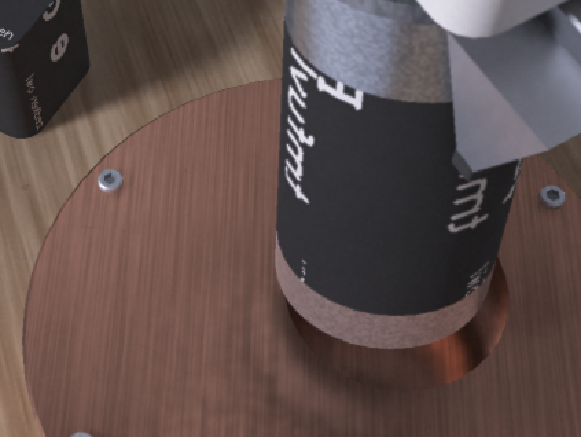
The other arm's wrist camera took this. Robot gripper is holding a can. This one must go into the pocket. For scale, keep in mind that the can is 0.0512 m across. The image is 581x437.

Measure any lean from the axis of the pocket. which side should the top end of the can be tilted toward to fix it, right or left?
right
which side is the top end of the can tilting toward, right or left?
left
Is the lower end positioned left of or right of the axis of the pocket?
left
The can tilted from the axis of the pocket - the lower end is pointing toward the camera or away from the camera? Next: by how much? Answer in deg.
toward, 11°
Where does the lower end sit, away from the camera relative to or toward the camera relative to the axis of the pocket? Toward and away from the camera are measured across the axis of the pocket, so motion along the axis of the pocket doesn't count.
toward
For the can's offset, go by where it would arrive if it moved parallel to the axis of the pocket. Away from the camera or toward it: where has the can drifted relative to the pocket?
Toward it
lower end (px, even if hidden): (380, 268)
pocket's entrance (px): (396, 287)
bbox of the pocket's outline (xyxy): [285, 194, 508, 390]
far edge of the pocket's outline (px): (421, 198)
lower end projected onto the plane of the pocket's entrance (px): (374, 290)
